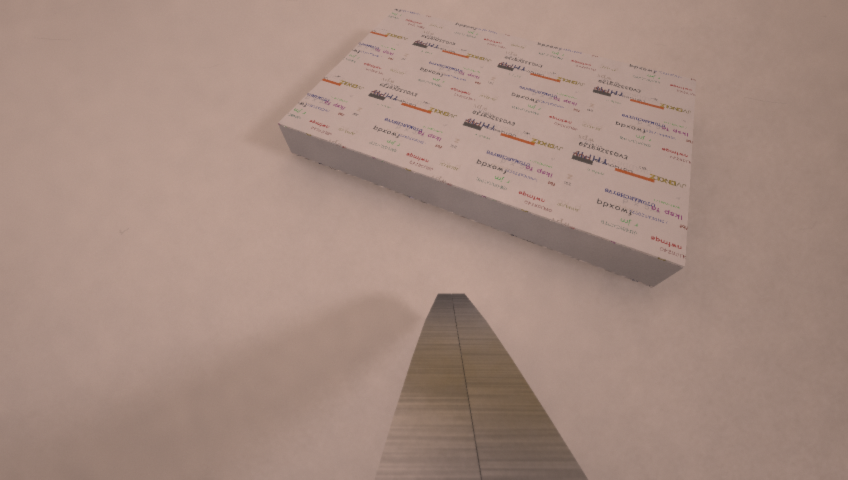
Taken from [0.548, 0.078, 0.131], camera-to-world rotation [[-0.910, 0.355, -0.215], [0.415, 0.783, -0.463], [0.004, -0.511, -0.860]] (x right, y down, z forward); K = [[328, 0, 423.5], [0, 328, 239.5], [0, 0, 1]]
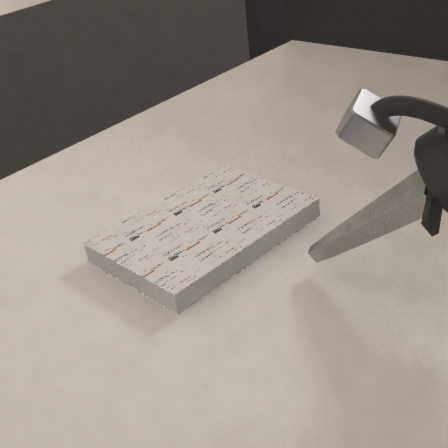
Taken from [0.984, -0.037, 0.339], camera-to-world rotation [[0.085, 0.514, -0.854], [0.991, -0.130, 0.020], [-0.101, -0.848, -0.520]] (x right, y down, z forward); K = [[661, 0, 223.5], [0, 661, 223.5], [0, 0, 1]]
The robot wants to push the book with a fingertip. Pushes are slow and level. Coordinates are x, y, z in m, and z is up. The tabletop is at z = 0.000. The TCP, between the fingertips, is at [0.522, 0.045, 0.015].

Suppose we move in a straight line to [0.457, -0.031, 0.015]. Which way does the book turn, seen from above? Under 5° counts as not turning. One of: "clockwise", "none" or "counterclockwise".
none

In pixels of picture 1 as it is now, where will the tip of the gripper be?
[495, 126]

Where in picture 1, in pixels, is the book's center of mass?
[494, 116]

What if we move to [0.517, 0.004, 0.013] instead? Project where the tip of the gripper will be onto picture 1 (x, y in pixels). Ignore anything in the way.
[417, 219]

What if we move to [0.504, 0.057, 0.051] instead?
[539, 273]

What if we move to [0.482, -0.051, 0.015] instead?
[434, 116]
